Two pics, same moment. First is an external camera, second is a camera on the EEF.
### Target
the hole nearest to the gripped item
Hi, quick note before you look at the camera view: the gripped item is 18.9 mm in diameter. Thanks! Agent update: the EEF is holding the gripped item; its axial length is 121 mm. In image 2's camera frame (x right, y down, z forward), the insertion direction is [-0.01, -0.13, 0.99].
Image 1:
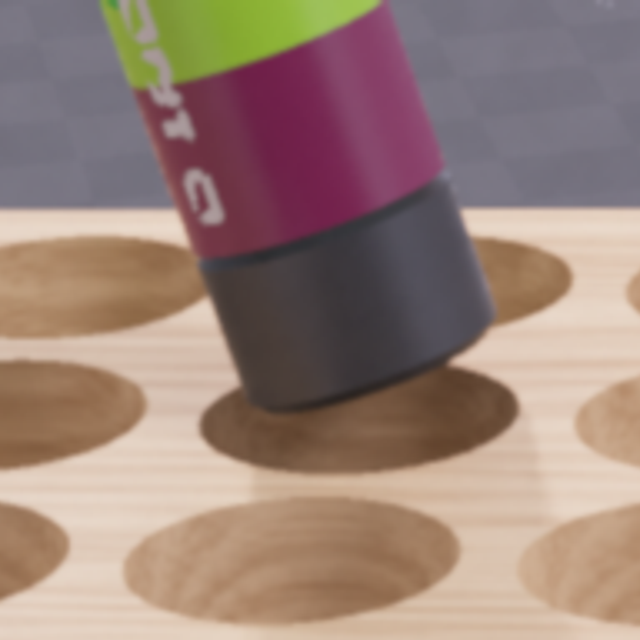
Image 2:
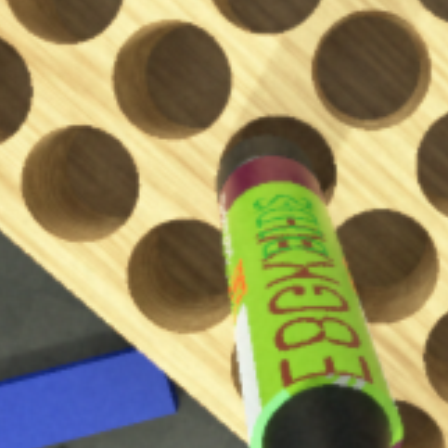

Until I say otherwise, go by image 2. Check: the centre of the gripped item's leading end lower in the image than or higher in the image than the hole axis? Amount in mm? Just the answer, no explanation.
1 mm lower
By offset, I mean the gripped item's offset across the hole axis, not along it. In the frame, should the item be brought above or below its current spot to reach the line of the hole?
Above
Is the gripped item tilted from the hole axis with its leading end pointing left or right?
left
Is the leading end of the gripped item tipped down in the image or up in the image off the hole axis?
up
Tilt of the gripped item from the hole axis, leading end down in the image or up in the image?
up
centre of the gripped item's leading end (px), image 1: (376, 369)
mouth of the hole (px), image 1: (359, 415)
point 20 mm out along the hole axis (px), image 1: (338, 143)
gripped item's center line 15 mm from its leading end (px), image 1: (304, 168)
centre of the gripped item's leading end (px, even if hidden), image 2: (265, 180)
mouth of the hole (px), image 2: (277, 174)
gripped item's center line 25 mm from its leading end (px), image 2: (277, 233)
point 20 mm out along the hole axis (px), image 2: (270, 186)
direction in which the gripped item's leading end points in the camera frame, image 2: [-0.16, -0.39, 0.91]
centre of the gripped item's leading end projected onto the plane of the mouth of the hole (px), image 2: (266, 178)
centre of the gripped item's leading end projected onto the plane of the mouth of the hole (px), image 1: (378, 405)
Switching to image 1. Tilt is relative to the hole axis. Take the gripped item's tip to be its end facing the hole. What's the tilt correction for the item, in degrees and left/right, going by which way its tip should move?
15° left
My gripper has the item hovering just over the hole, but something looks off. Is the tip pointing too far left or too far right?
Too far right.
